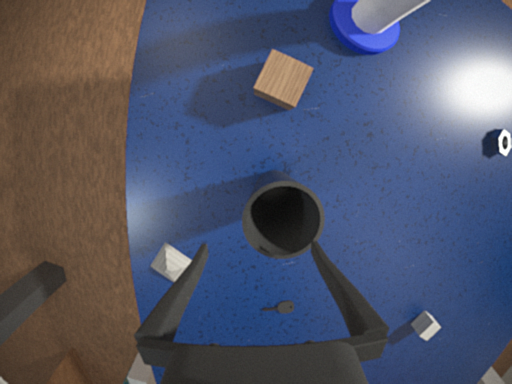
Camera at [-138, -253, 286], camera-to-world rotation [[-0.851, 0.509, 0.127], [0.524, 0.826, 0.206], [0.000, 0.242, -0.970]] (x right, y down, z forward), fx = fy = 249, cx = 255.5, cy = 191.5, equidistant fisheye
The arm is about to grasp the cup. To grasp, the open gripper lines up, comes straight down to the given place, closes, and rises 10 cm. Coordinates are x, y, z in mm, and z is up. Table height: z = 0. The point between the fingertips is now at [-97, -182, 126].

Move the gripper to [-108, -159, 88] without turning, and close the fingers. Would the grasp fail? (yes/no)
yes

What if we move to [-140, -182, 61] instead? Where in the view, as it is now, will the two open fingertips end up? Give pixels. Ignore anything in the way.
[257, 197] and [334, 194]

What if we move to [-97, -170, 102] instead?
[221, 248] and [311, 245]
